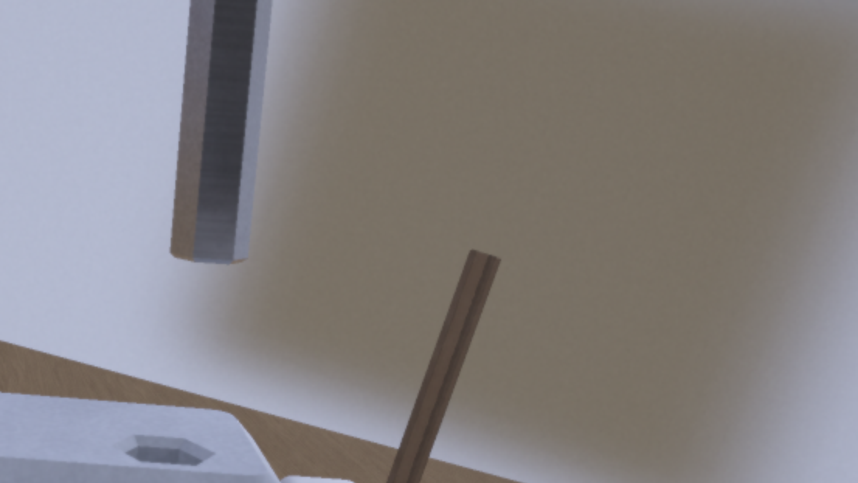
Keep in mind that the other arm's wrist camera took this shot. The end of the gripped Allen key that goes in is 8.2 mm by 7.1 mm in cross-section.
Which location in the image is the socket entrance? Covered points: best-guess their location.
(163, 449)
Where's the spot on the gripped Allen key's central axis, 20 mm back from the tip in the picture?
(226, 61)
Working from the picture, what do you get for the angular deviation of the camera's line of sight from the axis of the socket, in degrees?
73.6°
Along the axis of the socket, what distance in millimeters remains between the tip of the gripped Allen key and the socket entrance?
18.5 mm
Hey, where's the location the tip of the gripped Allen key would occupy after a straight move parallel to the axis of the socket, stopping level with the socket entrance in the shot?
(188, 430)
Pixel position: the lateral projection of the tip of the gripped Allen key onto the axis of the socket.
(183, 266)
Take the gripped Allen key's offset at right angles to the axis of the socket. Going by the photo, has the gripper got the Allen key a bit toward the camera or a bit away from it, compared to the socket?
A bit away from the camera, 8.3 mm.
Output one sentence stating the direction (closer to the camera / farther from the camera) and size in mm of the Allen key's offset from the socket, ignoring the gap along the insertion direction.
The Allen key is 8.3 mm farther from the camera.
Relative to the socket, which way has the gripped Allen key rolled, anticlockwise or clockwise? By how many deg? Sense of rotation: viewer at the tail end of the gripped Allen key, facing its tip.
clockwise, 1.3°
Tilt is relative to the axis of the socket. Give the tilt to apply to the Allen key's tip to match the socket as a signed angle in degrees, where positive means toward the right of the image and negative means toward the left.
-1.6°
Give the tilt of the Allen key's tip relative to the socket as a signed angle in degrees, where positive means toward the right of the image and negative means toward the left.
+1.6°
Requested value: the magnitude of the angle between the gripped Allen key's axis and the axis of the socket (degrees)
1.6°
